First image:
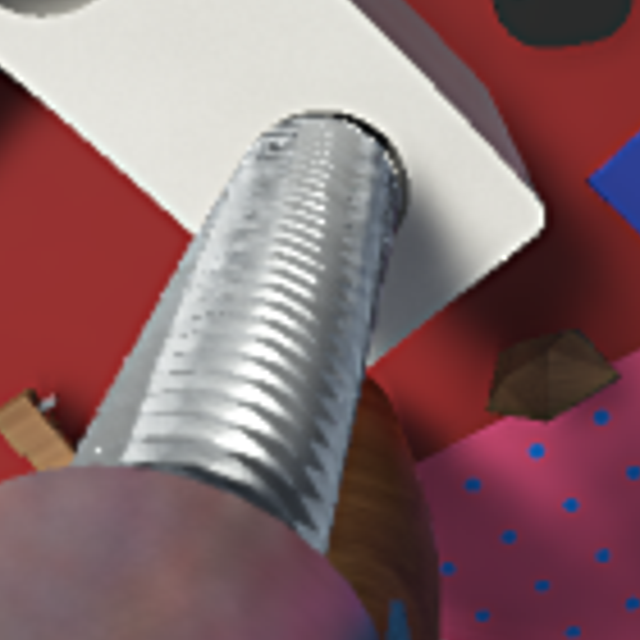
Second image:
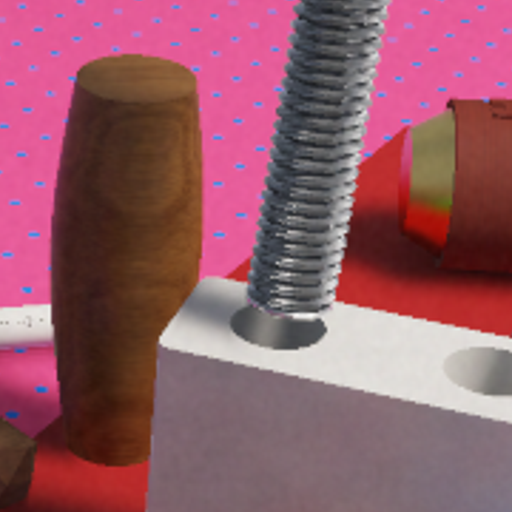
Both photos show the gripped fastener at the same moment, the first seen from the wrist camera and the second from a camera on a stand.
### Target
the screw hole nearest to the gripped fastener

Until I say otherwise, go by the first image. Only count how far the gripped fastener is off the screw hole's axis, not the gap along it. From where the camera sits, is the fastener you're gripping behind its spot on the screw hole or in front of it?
In front
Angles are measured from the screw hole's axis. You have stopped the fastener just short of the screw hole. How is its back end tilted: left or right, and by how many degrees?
Left, 6°
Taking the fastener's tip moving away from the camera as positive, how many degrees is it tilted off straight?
-3°
